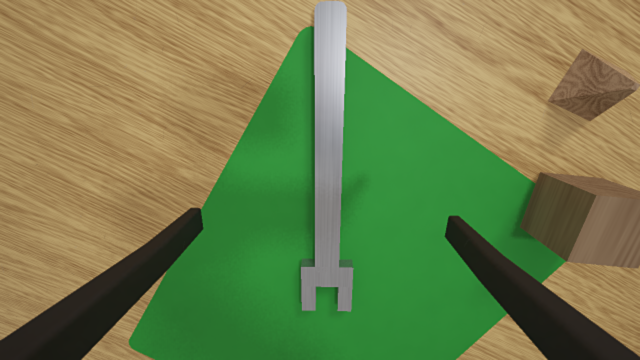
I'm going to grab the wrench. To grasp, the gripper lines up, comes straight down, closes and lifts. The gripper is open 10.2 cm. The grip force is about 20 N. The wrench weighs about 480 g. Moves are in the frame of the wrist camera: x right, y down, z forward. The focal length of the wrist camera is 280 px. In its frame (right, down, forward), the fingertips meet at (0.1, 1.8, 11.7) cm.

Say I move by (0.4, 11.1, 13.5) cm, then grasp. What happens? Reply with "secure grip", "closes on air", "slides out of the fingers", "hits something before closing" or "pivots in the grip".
closes on air

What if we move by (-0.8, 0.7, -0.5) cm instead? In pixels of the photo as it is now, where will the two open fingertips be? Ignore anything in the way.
(176, 238) and (430, 246)

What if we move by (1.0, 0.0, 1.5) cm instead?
(236, 214) and (453, 221)

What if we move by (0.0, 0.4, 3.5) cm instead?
(229, 217) and (417, 223)

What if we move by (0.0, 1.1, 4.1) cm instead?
(233, 228) and (414, 234)
